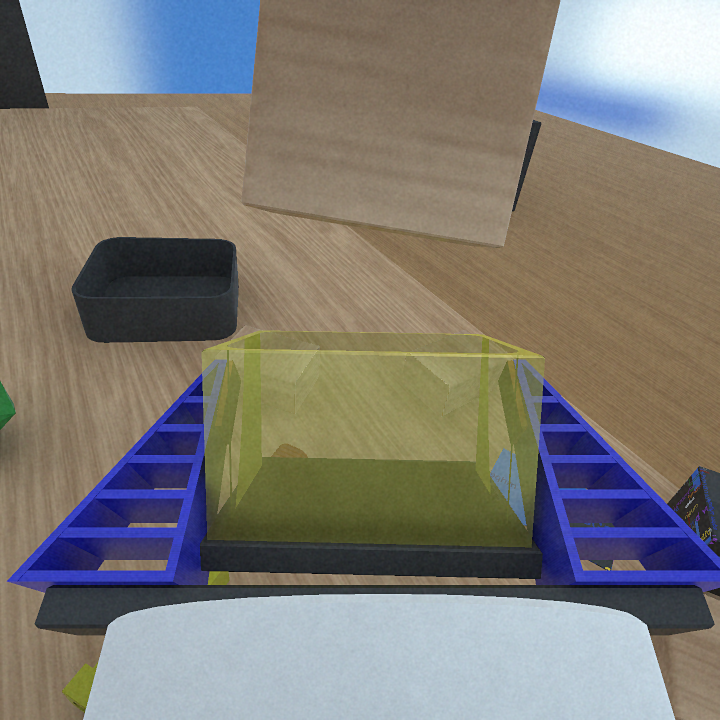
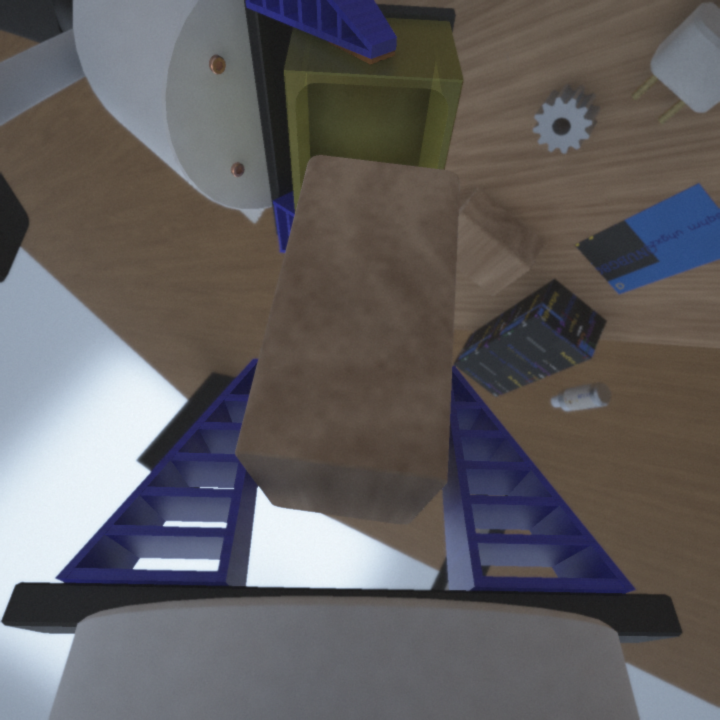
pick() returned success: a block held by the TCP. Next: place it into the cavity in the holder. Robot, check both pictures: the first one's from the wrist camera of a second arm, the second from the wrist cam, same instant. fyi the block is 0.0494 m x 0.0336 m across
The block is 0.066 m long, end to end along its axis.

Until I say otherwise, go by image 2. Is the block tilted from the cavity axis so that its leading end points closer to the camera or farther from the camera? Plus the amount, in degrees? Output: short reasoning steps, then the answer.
If it were straight, the block would be seen about 41° from end-on
It's seen about 49° from end-on
Its rear end leans 49 - 41 = 8° farther from the camera, so its leading end points closer to the camera
Final answer: Closer, 8 degrees
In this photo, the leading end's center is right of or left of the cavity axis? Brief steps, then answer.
Leading end at [376, 239], cavity at [367, 184]
Gap along the axis ≈ 23.8 mm
Pushed straight in, it lands at [375, 184]
Its miss has a component of 8.9 px right
Scale that way ≈ 3.47 px/mm
Offset = 8.9 / 3.47 = 2.6 mm
Final answer: Right
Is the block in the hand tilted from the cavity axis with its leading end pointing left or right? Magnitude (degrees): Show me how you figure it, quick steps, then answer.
Leading end at [376, 239]
50 mm back along its center line: [350, 422]
If it were straight, that would be at [379, 409]
The difference has a component of 29.2 px left
At about 4.88 px/mm, that's 29.2 / 4.88 = 6.0 mm
Its rear end leans asin(6.0 / 50) = 7° that way, so its leading end points right
Final answer: Right, 7 degrees
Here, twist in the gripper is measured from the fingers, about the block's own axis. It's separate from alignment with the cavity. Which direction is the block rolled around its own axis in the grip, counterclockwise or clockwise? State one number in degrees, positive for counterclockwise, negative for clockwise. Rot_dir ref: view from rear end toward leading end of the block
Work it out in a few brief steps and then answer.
Across its leading end, its midline runs from [312, 232] to [441, 247]
Square in the fingers, that would run from [312, 231] to [441, 248]
So it's rolled about 0°
Final answer: 0
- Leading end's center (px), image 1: [372, 228]
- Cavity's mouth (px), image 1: [371, 340]
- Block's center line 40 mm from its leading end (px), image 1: [407, 16]
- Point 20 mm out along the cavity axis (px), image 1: [373, 245]
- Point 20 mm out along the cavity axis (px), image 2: [366, 230]
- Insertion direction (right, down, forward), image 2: [0.01, -0.82, 0.57]
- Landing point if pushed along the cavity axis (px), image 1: [370, 339]
